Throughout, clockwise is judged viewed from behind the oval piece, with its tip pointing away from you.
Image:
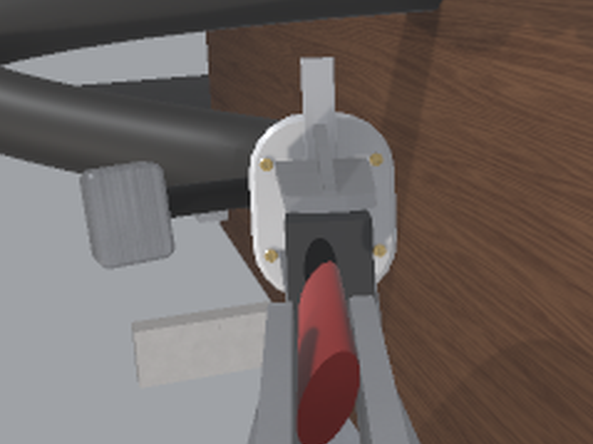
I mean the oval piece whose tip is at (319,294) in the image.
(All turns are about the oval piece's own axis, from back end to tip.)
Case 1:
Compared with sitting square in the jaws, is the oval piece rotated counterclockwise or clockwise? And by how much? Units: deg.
Clockwise, 28 degrees
